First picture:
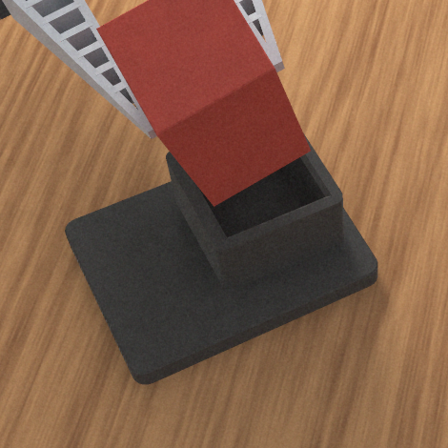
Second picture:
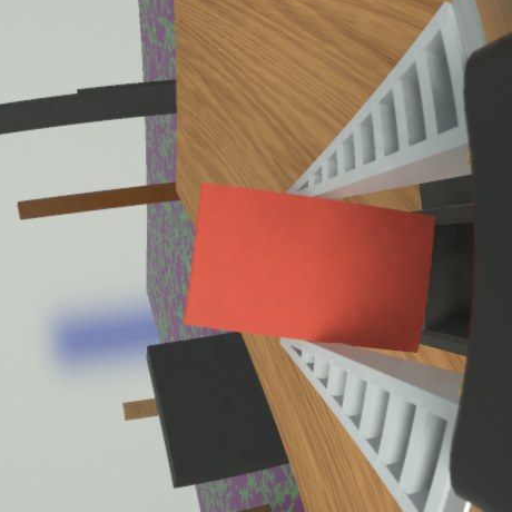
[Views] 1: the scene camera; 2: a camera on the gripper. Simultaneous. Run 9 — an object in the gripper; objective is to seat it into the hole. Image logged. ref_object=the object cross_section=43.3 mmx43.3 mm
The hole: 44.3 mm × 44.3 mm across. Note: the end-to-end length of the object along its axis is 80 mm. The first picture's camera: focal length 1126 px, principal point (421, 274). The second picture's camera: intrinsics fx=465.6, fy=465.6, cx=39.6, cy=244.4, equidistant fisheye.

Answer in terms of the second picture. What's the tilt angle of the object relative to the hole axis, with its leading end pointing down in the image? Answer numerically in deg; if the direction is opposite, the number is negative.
17

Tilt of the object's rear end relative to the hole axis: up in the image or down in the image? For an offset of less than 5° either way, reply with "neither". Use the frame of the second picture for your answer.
Up

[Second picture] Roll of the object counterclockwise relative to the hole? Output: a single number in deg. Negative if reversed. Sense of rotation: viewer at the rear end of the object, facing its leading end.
1

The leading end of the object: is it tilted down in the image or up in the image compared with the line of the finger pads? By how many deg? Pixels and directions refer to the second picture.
5° down

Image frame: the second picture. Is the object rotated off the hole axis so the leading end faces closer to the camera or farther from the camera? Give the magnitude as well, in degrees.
12° closer

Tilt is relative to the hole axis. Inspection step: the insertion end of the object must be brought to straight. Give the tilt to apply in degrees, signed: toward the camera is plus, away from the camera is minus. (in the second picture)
-12°
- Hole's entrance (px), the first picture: (253, 176)
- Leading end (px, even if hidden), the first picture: (236, 134)
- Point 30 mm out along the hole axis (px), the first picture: (247, 128)
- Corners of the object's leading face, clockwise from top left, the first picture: (164, 117), (257, 64), (309, 150), (214, 205)
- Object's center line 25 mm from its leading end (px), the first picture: (222, 110)
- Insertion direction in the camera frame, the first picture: [-0.04, 0.54, 0.84]
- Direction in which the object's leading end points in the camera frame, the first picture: [0.05, 0.22, 0.97]
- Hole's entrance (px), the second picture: (455, 281)
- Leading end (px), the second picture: (402, 281)
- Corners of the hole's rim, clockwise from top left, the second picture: (416, 226), (490, 221), (494, 346), (422, 330)
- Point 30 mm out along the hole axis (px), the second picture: (403, 295)
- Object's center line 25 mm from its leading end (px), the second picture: (342, 273)
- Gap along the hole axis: 29.9 mm
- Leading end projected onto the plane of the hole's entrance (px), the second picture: (453, 269)
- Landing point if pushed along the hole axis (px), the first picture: (243, 180)

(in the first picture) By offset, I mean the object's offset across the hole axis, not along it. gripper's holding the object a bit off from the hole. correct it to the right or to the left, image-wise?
to the right
